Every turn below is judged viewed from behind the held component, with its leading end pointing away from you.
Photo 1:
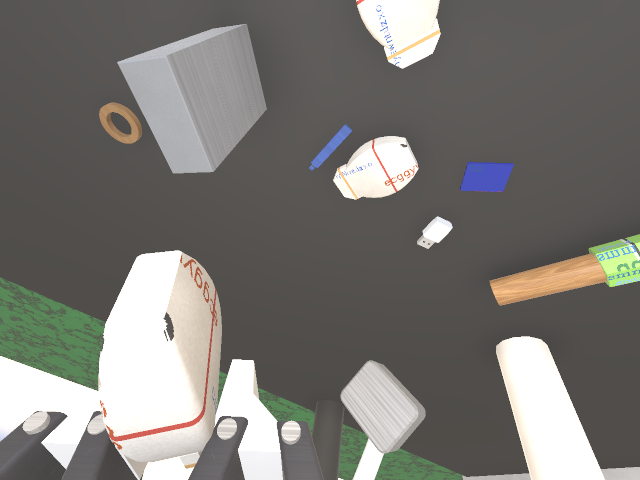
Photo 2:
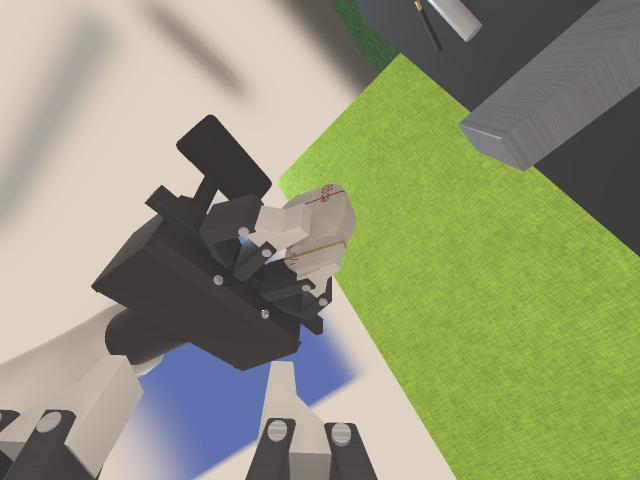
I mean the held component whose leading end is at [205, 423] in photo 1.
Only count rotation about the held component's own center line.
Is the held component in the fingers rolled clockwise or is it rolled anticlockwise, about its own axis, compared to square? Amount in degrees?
14 deg anticlockwise
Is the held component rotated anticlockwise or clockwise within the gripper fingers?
anticlockwise
